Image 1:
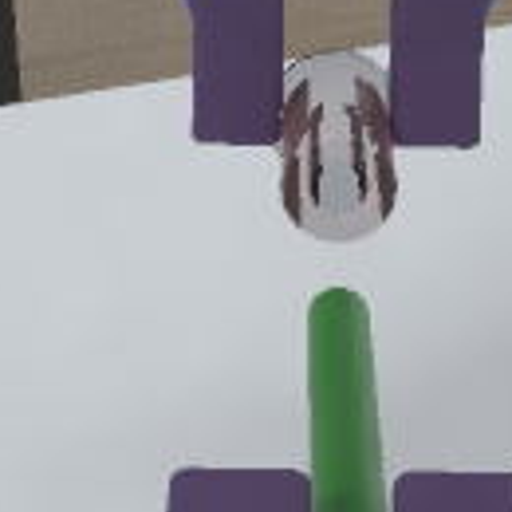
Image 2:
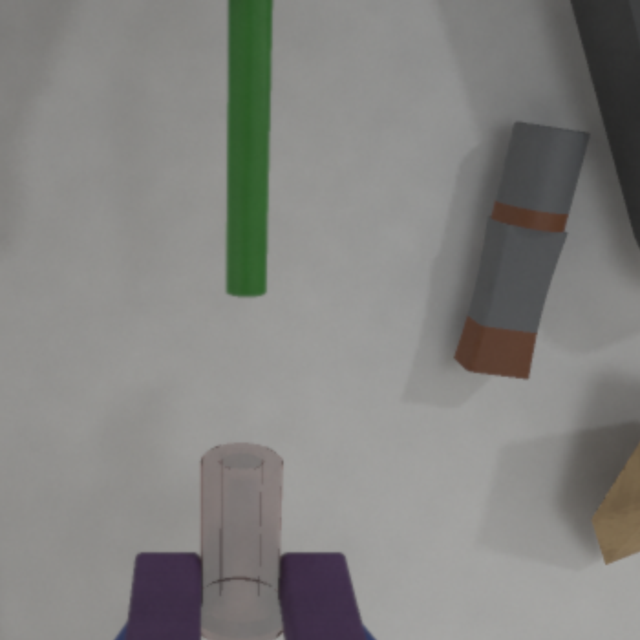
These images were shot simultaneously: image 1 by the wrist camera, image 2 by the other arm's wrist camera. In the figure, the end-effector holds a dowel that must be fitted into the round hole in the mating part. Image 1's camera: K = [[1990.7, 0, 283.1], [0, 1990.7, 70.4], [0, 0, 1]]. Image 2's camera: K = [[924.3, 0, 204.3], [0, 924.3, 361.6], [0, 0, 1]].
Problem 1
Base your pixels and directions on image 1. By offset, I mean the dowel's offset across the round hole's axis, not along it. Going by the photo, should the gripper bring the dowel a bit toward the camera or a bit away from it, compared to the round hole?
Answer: A bit toward the camera, 3 mm.
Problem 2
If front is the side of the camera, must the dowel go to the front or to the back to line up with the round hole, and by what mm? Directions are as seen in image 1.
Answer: To the front, 3 mm.
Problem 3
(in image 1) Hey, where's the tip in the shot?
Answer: (338, 316)
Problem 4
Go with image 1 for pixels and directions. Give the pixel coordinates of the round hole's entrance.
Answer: (338, 189)
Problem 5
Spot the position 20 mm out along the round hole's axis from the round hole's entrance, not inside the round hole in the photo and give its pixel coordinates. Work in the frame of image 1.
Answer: (344, 273)
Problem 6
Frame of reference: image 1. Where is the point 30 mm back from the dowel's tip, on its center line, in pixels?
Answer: (348, 499)
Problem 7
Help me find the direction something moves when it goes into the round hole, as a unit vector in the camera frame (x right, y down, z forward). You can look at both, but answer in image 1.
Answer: [0.01, -0.27, 0.96]
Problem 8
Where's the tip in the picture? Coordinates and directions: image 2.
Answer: (246, 291)
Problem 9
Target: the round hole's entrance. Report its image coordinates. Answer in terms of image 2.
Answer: (241, 458)
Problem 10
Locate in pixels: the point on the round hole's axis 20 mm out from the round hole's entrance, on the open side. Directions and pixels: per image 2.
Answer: (244, 302)
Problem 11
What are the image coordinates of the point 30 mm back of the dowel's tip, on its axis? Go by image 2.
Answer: (250, 26)
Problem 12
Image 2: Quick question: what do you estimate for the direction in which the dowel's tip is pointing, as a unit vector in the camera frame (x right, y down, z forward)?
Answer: [0.00, 0.95, 0.33]
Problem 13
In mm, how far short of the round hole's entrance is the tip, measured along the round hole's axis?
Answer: 20 mm
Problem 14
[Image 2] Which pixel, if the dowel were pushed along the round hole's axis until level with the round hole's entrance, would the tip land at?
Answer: (243, 446)
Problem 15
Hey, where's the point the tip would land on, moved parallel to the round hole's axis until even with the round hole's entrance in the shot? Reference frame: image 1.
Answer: (333, 227)
